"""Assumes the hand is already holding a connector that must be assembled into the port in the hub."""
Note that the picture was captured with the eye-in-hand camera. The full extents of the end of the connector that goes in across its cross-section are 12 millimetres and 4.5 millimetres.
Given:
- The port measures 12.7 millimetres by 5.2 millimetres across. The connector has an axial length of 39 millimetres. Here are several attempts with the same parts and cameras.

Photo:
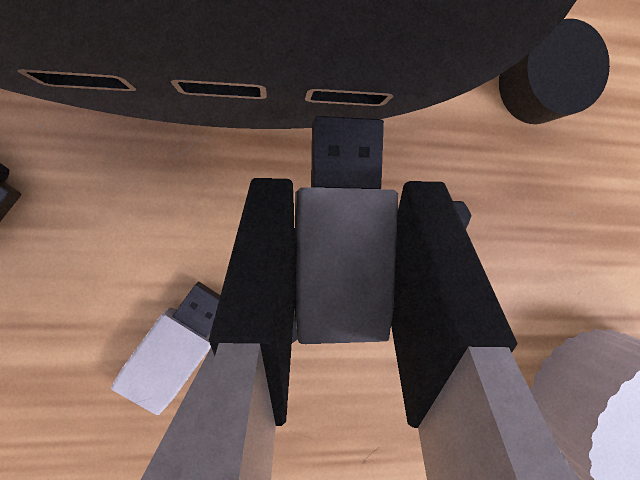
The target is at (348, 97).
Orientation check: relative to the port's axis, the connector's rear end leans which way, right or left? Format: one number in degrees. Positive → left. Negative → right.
0.0
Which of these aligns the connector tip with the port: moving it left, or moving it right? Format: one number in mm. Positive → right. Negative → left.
0.1
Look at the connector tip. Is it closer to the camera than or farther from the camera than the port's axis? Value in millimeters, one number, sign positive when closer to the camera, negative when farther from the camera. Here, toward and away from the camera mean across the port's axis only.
-0.3

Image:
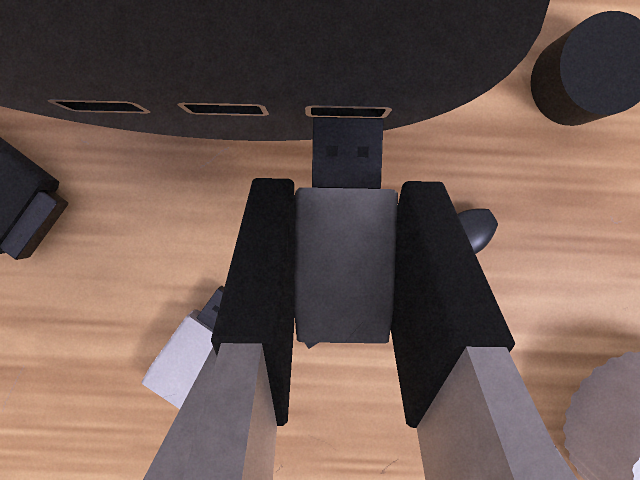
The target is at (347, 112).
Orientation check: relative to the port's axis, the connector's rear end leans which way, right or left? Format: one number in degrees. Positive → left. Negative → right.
0.0
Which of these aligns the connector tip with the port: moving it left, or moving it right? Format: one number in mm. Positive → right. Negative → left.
0.0
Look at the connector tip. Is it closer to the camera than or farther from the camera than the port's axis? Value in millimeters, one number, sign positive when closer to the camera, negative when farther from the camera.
0.0

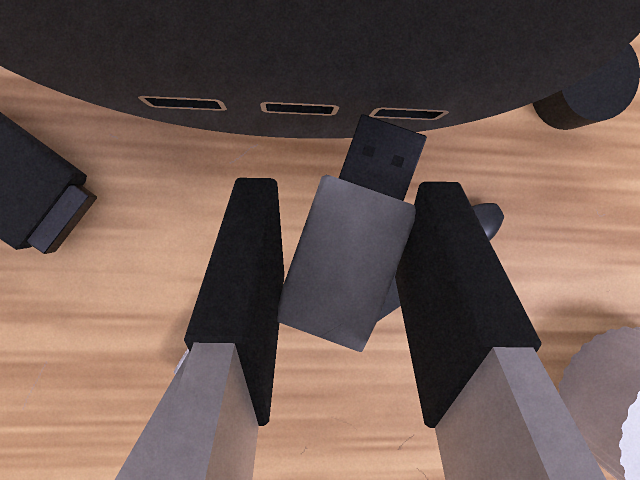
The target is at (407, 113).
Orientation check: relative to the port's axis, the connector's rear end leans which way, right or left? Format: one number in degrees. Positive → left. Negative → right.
17.6
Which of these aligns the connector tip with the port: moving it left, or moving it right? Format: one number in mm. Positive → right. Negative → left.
2.7
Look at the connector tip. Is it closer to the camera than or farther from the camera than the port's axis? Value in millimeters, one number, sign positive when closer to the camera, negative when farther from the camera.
8.1

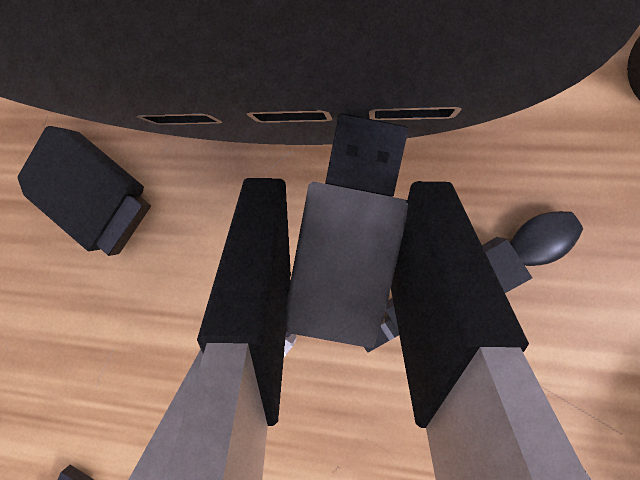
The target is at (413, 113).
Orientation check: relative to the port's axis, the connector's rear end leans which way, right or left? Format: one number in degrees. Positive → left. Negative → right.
10.1
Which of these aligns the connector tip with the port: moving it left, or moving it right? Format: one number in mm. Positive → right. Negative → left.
6.8

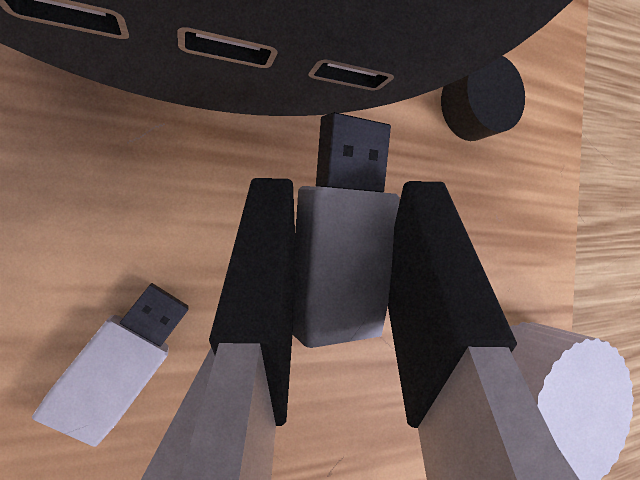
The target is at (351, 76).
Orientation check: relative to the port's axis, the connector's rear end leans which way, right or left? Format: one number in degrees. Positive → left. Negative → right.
3.6
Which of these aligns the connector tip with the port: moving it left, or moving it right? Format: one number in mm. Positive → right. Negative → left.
-1.2
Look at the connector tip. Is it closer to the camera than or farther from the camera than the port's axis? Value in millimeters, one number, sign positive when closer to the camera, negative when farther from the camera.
1.9
